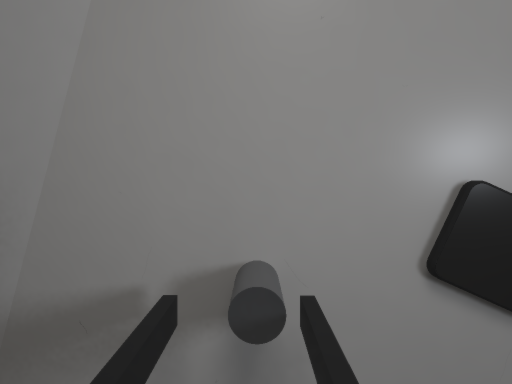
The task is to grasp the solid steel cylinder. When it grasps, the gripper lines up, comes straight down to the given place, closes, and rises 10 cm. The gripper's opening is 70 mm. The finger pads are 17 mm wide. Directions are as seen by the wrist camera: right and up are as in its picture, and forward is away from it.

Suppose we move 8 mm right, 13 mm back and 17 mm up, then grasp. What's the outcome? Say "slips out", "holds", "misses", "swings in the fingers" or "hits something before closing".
holds

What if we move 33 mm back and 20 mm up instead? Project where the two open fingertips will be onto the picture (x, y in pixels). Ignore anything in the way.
(157, 296) and (310, 297)

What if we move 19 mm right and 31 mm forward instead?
(217, 291) and (320, 291)

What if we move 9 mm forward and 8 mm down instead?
(181, 316) and (297, 317)

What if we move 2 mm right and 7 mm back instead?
(177, 314) and (305, 315)
